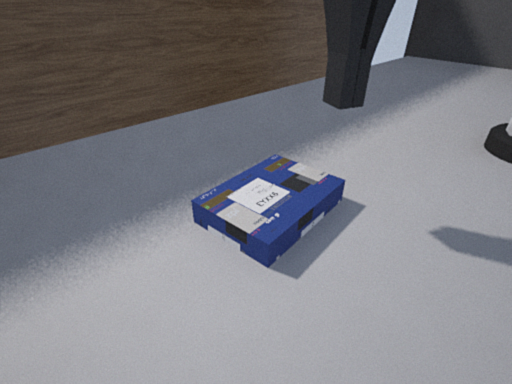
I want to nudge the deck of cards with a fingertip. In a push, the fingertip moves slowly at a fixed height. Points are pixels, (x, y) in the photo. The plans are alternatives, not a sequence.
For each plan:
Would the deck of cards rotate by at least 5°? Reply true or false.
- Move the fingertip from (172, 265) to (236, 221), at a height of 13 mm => false
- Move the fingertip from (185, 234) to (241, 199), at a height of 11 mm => true
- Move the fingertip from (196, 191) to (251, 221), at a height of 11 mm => true
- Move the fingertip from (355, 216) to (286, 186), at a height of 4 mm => true
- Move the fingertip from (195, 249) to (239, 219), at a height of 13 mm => false
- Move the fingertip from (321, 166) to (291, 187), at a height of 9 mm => false
